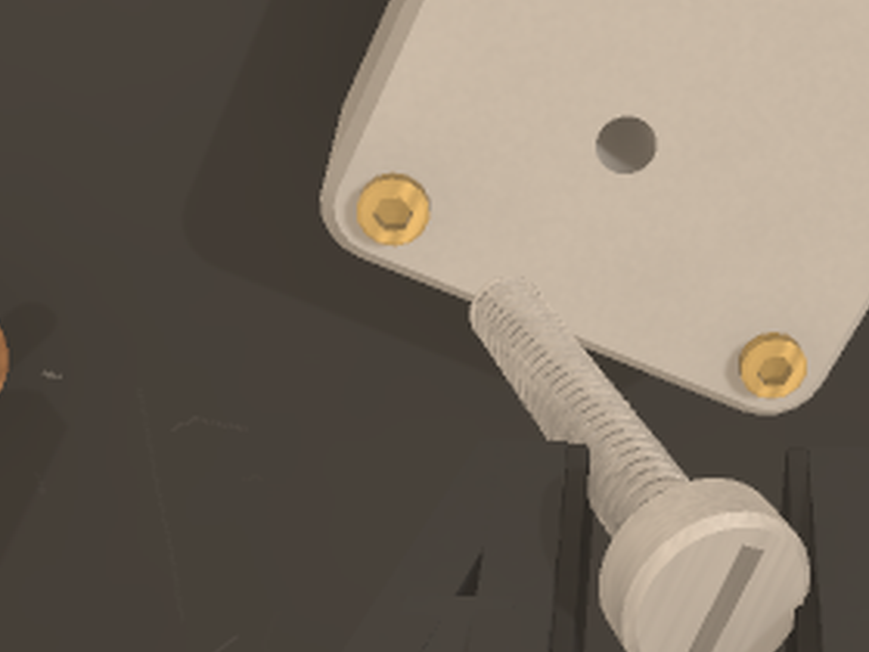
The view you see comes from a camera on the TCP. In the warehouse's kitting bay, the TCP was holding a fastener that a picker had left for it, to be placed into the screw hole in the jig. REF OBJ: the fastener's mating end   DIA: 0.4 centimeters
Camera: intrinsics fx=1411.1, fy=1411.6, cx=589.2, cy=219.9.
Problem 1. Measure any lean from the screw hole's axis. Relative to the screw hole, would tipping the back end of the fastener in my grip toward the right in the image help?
No

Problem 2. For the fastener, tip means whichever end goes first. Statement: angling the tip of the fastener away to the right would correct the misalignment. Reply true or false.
true

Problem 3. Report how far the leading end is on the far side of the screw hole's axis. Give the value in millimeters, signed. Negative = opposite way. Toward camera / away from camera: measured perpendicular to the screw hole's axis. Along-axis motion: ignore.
-5

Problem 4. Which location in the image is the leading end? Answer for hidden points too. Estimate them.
[504, 307]

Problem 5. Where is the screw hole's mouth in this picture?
[626, 145]

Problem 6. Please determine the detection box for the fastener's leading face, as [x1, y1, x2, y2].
[469, 274, 538, 340]

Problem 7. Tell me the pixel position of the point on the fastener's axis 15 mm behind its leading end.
[603, 445]

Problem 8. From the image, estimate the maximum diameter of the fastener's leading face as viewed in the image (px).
72

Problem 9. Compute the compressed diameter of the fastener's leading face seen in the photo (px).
63

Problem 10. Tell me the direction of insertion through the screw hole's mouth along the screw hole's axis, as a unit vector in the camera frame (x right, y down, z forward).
[-0.08, -0.39, 0.92]

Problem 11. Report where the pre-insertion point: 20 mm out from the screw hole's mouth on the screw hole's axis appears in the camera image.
[659, 254]

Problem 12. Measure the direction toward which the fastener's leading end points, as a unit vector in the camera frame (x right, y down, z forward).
[-0.35, -0.35, 0.87]

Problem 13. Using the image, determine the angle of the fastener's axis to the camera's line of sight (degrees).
30

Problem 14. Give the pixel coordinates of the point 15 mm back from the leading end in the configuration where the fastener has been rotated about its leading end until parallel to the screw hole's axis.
[512, 462]
